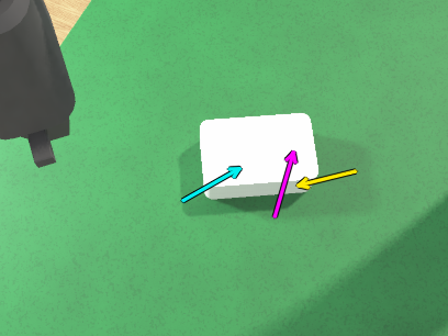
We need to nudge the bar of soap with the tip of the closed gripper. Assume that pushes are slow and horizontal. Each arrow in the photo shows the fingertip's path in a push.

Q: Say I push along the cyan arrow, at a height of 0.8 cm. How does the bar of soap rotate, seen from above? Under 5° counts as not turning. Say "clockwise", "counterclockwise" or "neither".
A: neither
